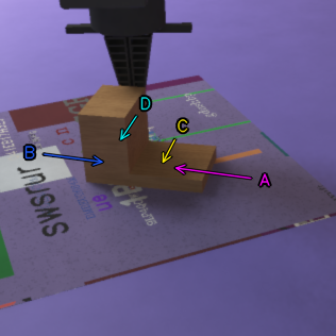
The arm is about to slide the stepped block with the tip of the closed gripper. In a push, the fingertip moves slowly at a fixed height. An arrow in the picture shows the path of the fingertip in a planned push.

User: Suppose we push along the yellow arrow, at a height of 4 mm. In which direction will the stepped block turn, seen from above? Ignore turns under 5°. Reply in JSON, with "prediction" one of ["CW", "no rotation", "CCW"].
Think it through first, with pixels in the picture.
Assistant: The push goes from (174, 139) to (163, 162).
In the picture, it goes mostly down.
The center of mass is at (129, 141). Projected to the push's height, it's at (131, 163).
The push's line passes right of the center of mass.
Pushing down, right of the center of mass, turns it clockwise.
Answer: {"prediction": "CW"}
